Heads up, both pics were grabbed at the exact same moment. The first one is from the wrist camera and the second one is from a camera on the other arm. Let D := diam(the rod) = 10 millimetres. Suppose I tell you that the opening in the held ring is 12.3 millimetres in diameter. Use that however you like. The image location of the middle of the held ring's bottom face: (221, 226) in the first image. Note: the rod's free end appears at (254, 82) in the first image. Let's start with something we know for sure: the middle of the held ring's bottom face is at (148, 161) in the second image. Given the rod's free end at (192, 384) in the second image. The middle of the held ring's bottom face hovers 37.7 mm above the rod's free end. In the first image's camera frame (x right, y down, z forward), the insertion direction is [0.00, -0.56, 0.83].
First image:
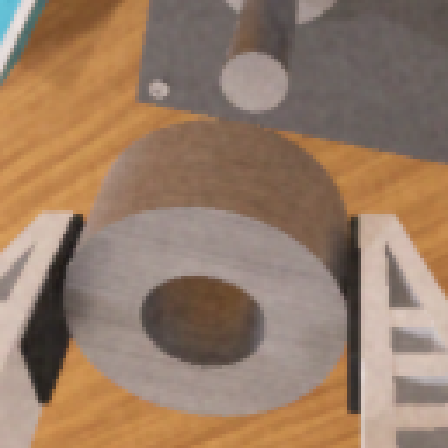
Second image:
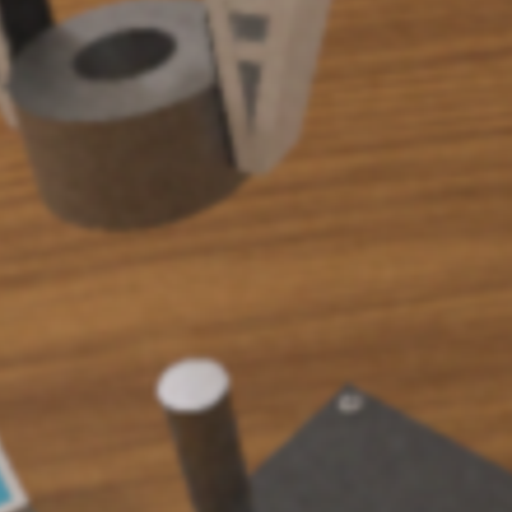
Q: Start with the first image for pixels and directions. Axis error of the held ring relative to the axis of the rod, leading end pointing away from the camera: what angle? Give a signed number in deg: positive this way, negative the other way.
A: 0.0
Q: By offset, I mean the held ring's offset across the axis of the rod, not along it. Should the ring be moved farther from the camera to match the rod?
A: Yes
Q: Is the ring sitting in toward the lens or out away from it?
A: in
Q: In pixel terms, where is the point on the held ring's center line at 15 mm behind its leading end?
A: (203, 320)
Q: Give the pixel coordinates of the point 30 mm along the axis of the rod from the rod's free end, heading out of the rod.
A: (230, 200)
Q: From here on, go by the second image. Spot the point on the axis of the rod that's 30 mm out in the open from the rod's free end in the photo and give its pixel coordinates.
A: (151, 220)
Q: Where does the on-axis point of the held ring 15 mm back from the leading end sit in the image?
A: (125, 57)
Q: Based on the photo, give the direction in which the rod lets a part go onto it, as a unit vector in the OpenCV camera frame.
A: [0.07, 0.61, 0.79]
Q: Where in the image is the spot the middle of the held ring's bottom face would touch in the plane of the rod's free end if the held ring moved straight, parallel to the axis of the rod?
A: (199, 375)
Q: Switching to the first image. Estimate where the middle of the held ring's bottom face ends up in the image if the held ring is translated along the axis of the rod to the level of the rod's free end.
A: (253, 70)
